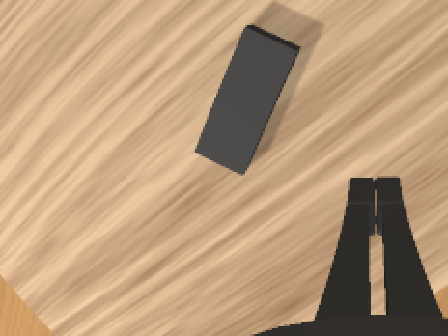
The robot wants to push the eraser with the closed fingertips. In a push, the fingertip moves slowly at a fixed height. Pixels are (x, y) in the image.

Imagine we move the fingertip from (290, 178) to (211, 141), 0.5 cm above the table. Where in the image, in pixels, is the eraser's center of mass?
(246, 100)

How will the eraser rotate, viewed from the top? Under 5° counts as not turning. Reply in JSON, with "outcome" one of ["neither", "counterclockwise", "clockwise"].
{"outcome": "clockwise"}
